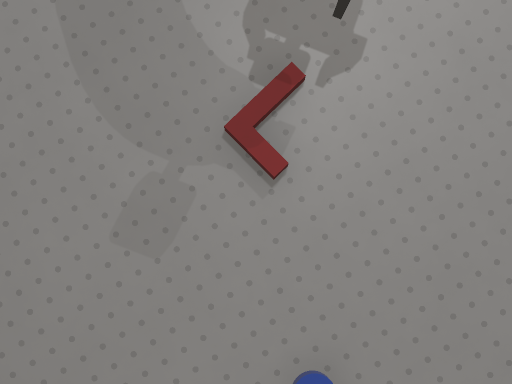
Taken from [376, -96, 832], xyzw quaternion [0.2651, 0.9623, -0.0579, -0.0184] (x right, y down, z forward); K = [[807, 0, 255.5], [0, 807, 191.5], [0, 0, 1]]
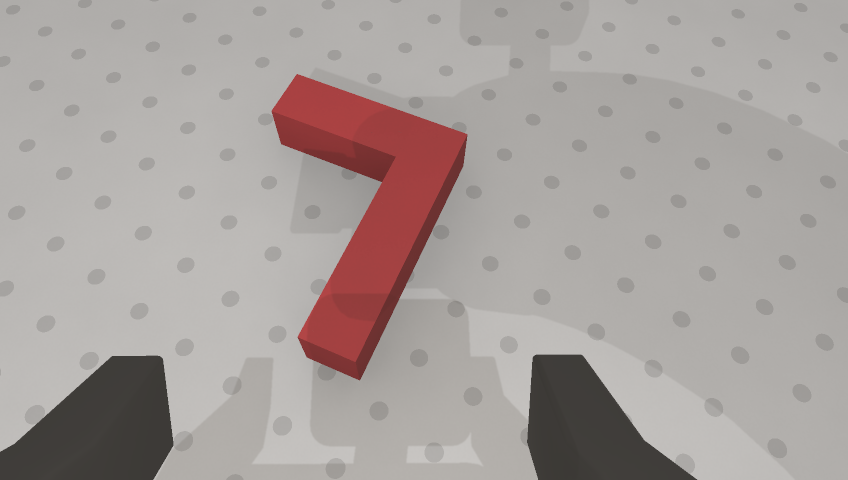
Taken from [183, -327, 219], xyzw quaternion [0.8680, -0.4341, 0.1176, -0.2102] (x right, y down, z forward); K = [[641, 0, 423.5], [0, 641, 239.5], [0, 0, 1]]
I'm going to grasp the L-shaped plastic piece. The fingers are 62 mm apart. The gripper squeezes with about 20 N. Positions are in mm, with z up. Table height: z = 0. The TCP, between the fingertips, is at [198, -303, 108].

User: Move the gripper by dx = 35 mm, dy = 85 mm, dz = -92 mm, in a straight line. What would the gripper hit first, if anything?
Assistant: The L-shaped plastic piece

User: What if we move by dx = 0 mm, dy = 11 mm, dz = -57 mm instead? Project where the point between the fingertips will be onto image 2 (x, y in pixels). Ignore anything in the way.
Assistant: [336, 431]

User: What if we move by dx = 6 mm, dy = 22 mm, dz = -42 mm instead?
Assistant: [308, 369]
